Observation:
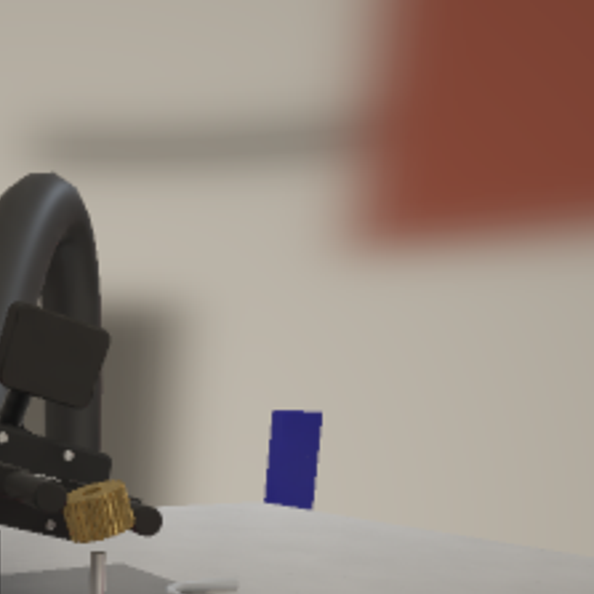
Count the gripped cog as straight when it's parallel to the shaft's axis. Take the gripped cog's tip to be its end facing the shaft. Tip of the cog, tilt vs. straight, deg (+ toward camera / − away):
-8°
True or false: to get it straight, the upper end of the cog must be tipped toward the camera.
False
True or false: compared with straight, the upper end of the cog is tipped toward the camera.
True
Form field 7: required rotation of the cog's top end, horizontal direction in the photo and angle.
Right, 18°
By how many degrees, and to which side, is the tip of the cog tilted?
18° to the right
